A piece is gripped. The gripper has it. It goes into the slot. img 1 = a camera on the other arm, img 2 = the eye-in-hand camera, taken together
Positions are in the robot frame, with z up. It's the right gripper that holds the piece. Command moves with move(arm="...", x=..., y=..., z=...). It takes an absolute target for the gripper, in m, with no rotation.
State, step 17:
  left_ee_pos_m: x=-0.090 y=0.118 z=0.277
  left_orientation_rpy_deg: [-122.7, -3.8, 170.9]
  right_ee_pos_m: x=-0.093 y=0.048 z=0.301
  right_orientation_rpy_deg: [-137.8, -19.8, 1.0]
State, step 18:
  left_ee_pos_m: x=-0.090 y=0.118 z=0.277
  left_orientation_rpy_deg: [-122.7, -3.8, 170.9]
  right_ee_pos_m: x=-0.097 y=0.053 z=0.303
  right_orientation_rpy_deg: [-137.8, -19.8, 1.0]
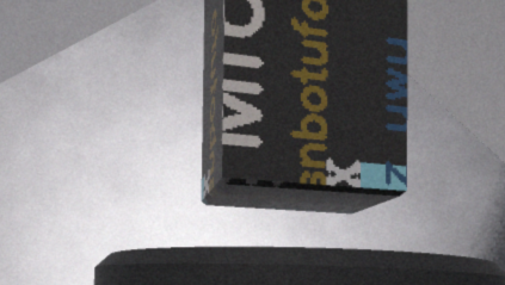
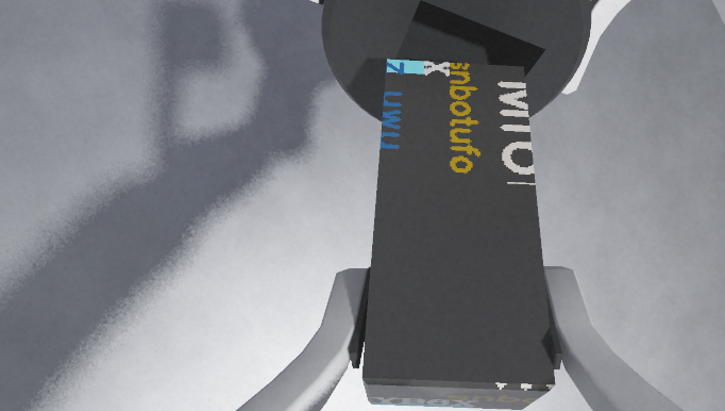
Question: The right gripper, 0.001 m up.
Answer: move(arm="right", x=-0.097, y=0.053, z=0.304)
